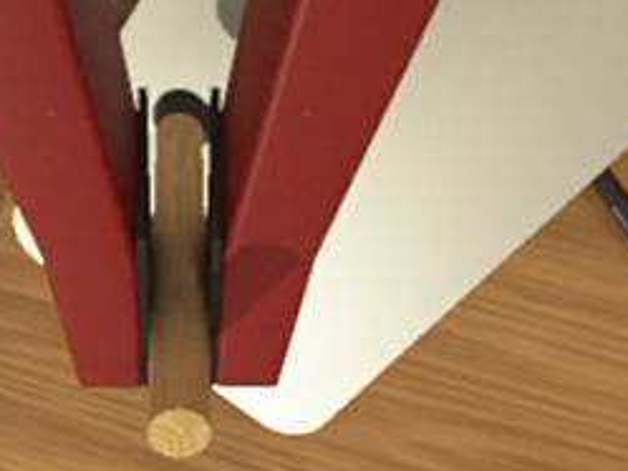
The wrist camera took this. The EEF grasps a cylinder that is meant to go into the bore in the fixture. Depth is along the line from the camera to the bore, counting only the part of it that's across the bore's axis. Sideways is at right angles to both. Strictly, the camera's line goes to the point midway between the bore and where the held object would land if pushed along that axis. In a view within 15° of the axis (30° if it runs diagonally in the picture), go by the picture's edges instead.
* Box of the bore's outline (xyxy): [154, 90, 212, 148]

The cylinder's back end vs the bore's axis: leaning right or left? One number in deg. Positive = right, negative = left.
15

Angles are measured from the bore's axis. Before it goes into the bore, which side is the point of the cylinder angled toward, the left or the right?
It's angled toward the left.

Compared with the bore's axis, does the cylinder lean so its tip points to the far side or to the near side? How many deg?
Far side, 9 deg

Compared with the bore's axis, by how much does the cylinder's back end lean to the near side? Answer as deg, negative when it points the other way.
9

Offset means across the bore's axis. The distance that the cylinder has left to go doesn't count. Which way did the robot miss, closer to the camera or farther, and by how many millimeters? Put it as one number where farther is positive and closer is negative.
-4.9 mm

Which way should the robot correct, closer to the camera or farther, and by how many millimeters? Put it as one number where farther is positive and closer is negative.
+4.9 mm
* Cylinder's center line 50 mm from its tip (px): [179, 358]
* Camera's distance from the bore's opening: 19.7 cm
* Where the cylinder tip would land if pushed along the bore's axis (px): [202, 97]
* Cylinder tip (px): [179, 136]
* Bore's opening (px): [183, 119]
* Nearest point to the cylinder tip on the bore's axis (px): [159, 158]
